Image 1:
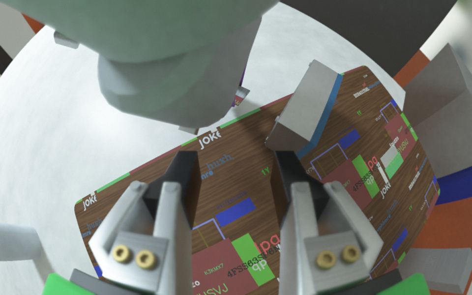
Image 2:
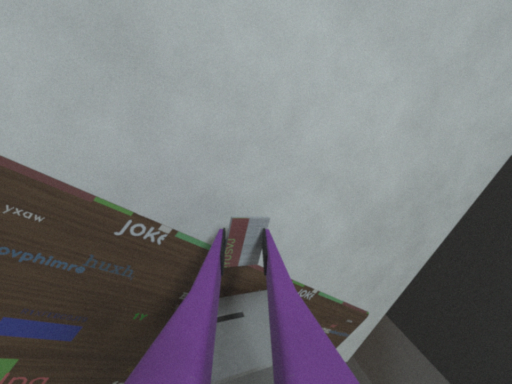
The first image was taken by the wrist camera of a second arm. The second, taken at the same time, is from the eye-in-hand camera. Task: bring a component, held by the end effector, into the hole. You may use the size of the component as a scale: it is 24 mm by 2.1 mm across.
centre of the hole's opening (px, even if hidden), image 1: (280, 117)
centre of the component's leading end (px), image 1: (244, 98)
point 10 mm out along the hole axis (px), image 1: (272, 112)
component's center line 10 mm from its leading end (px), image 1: (236, 94)
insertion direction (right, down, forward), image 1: [0.84, 0.52, -0.15]
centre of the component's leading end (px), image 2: (239, 265)
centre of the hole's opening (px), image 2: (225, 317)
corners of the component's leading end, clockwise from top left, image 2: (220, 265), (256, 262), (257, 264), (221, 267)
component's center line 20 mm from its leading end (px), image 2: (246, 235)
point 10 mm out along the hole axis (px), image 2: (228, 306)
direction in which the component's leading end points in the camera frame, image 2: [-0.22, 0.93, 0.30]
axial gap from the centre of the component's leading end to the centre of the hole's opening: 43 mm
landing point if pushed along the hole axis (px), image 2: (224, 314)
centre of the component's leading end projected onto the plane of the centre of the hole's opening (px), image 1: (280, 118)

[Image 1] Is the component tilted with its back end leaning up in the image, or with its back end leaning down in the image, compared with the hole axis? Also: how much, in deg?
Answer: 3° down

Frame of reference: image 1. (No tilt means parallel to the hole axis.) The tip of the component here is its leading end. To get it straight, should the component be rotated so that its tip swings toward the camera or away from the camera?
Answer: Away from the camera

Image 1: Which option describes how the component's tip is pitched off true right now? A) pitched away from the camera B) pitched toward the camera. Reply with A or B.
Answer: B

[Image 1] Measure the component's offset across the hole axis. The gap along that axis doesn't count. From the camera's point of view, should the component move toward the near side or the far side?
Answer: Toward the near side.

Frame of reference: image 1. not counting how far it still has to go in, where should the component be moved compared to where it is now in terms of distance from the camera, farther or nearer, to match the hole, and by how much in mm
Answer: nearer, 2 mm

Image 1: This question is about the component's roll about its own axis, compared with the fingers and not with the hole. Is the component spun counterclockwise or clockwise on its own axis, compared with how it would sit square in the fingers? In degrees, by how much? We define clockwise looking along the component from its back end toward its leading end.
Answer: 24° counterclockwise
